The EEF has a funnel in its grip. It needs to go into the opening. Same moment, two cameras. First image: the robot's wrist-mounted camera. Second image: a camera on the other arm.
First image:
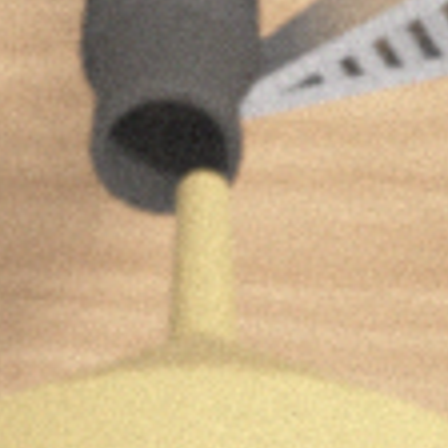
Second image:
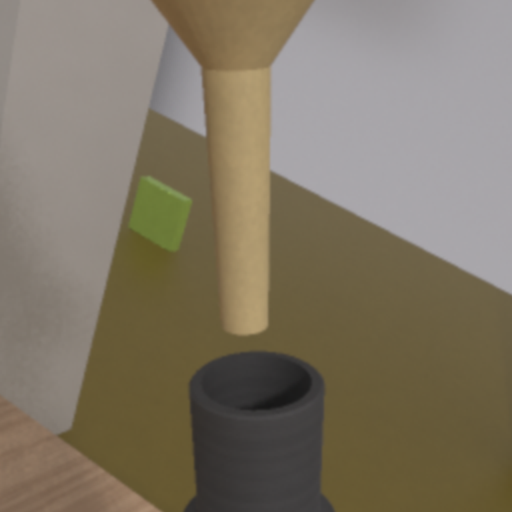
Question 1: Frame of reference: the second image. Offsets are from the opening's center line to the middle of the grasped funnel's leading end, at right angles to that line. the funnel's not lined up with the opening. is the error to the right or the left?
to the left
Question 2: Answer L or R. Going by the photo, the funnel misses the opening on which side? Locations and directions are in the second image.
L
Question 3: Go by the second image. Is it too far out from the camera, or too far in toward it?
Too far in toward the camera, 4.2 mm.
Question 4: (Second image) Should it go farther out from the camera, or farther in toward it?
Farther out from the camera, 4.2 mm.
